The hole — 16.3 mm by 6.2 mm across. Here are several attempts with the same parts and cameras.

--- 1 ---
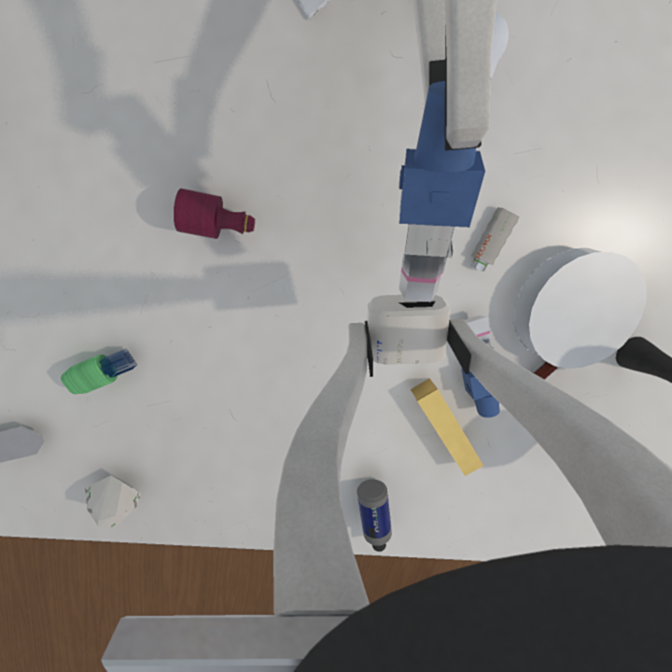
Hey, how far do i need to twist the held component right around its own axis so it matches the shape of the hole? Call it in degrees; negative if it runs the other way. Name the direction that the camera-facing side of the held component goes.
9
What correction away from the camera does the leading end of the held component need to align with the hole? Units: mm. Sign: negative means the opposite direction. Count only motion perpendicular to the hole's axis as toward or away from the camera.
4.0
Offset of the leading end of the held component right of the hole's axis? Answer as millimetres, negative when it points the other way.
-0.3

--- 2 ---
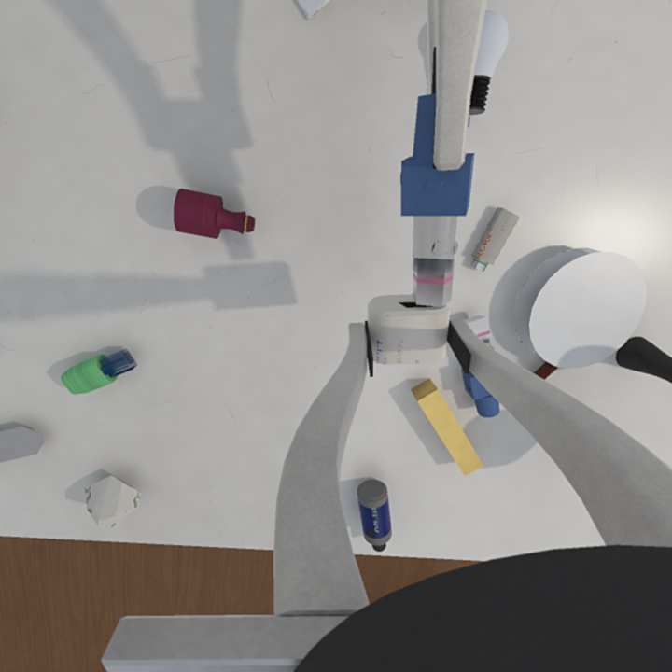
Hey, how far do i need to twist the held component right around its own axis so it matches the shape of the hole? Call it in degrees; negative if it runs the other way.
21
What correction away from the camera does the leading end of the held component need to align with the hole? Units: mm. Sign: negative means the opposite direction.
2.1
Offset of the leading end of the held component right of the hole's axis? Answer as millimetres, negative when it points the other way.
4.8

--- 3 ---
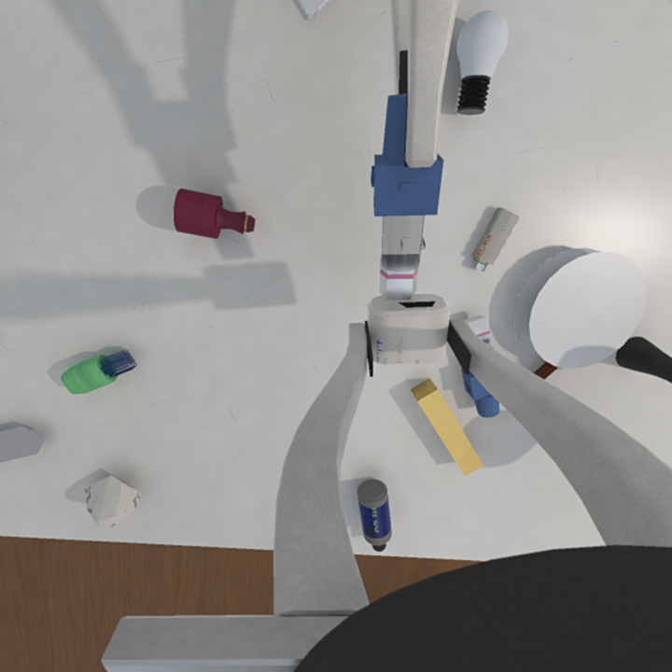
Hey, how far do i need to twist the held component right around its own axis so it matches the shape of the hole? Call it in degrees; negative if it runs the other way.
3
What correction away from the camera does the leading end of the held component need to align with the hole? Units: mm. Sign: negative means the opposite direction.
-1.8
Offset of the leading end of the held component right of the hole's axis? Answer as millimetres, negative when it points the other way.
-8.4

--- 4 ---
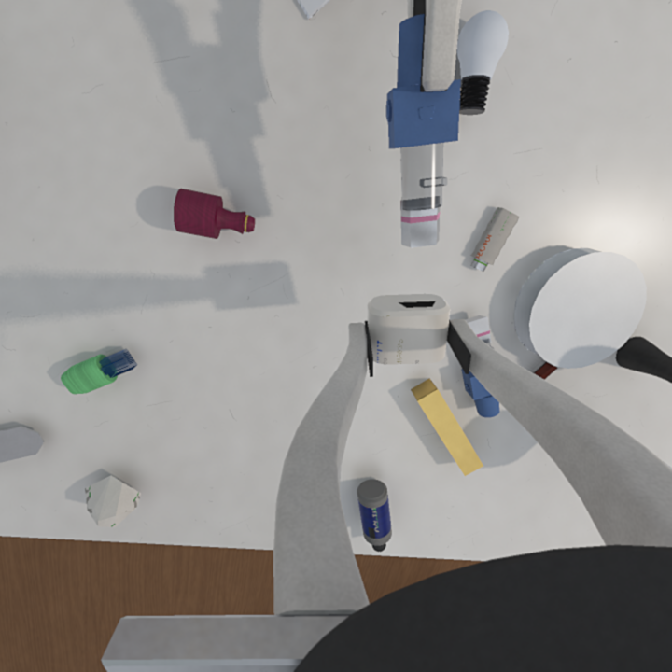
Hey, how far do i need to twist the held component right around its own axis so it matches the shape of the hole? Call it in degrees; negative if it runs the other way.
-2
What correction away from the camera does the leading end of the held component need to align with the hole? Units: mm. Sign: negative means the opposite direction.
-7.7

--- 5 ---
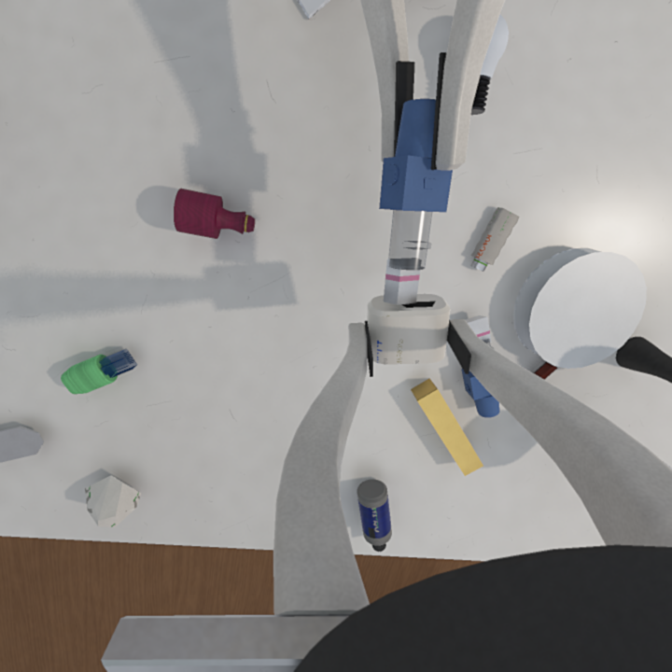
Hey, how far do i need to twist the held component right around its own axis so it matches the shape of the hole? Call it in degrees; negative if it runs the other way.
-31
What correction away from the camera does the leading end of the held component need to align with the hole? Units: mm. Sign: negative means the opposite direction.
1.4
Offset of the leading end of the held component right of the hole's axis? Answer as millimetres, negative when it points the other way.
-6.6

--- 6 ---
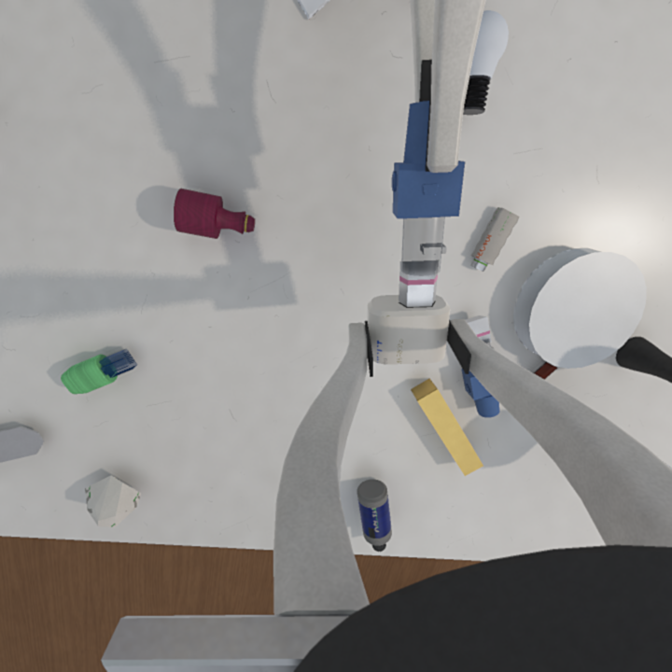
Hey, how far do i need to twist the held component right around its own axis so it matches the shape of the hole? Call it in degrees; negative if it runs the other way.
0
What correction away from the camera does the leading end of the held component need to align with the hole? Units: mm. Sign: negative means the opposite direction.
0.0
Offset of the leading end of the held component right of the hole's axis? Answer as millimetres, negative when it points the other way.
0.0

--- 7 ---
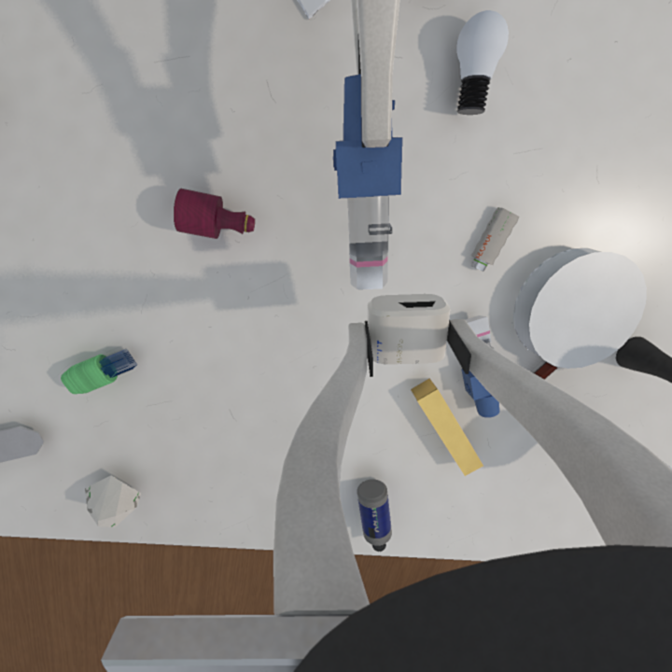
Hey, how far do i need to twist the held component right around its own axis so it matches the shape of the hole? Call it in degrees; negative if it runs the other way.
0
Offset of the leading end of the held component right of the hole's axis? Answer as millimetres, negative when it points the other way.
-20.2

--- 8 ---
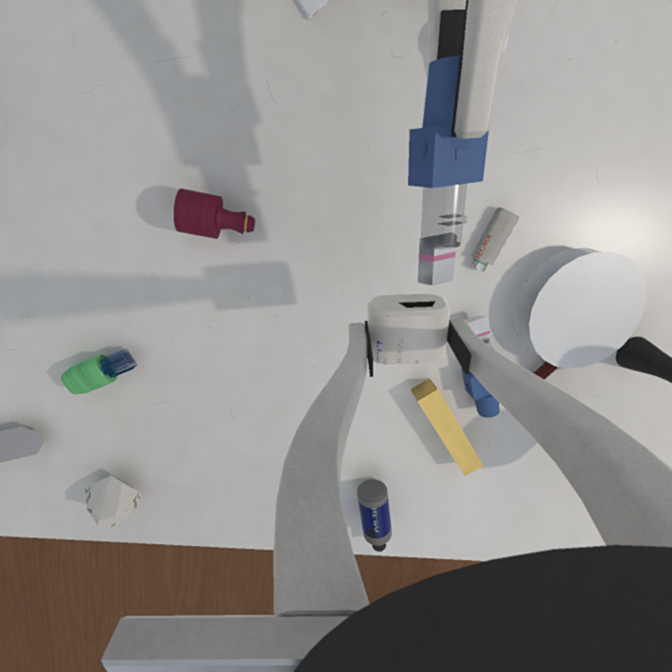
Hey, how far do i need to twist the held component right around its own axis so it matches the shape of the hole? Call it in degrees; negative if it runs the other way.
-26
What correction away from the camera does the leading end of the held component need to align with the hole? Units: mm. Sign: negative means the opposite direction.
0.4
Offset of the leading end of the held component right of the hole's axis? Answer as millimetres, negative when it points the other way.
7.1
